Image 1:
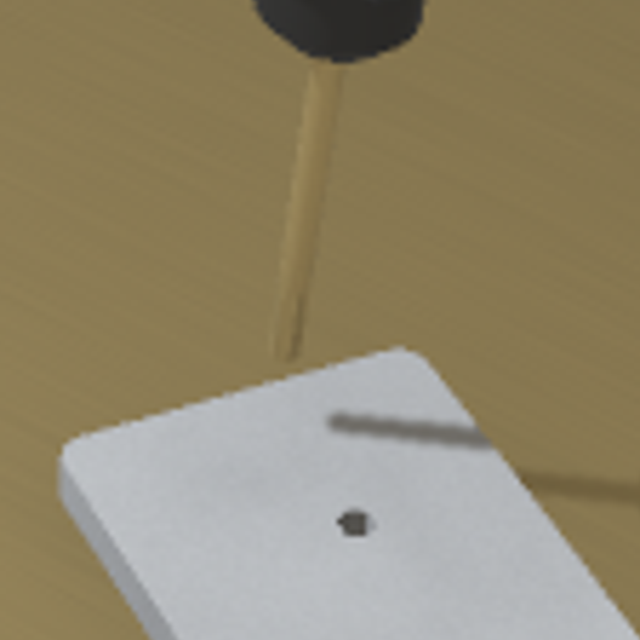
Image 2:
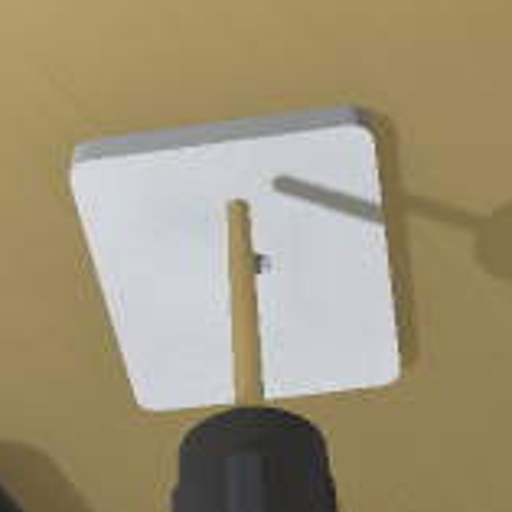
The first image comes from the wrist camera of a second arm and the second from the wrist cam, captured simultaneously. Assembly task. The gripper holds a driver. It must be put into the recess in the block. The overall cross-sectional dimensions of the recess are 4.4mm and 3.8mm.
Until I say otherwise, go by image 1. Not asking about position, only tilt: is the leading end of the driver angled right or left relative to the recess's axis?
left

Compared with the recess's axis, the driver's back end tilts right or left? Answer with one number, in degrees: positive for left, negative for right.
-2

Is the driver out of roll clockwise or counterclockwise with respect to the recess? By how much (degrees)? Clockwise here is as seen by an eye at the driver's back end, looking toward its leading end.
Hard to tell from this view: somewhere between 43° clockwise and 1° clockwise. I'd look again from closer, or from another side.

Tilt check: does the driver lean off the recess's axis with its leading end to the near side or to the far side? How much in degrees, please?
near side, 1°

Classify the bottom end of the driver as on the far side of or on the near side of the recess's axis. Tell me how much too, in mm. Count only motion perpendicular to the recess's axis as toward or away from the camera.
far side, 15.2 mm
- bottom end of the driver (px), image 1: (283, 354)
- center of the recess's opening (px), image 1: (356, 523)
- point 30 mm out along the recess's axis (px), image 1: (385, 307)
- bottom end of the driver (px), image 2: (238, 206)
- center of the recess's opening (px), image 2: (258, 263)
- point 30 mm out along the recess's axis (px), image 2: (260, 406)
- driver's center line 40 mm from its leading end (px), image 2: (250, 420)
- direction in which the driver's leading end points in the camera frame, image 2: [0.00, -0.55, 0.84]
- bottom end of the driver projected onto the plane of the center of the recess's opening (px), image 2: (238, 169)
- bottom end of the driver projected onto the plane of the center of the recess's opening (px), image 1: (276, 415)

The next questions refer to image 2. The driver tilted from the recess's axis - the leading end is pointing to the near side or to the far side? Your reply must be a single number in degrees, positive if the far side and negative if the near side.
0
